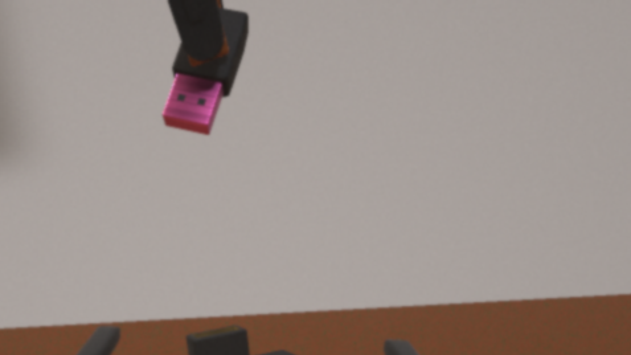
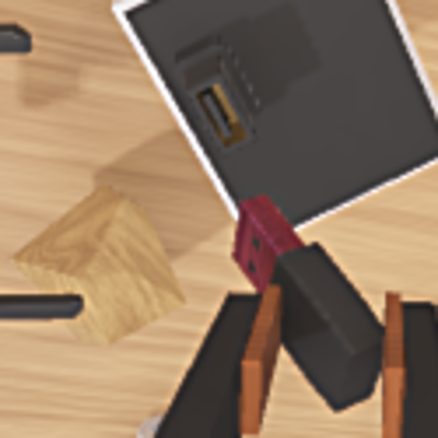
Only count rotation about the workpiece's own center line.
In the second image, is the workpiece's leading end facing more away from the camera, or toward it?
away
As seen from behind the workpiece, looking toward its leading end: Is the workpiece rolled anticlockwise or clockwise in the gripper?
clockwise
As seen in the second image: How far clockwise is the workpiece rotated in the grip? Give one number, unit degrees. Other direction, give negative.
12
